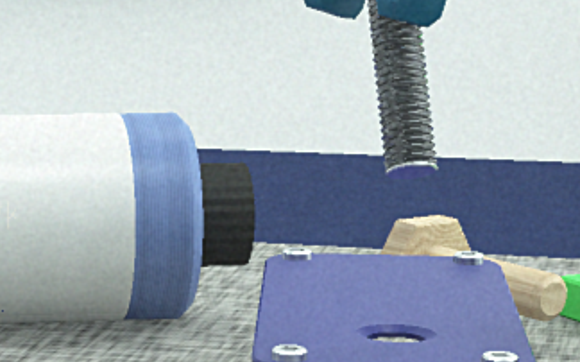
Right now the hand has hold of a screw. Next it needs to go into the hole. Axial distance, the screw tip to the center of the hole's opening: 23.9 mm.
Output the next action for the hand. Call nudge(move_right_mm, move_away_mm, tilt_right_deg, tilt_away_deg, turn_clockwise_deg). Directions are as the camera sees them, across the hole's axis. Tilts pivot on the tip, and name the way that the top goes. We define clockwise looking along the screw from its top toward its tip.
nudge(-1.4, -5.0, 8, -25, 0)
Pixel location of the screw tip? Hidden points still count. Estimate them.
[411, 172]
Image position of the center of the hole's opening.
[396, 333]
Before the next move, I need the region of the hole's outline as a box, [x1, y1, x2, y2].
[366, 326, 425, 339]
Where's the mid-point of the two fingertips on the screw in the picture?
[366, 16]
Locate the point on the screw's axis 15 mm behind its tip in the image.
[401, 78]
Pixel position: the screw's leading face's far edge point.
[412, 179]
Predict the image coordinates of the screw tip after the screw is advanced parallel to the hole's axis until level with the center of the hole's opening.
[405, 326]
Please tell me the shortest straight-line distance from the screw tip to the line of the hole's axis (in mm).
5.1
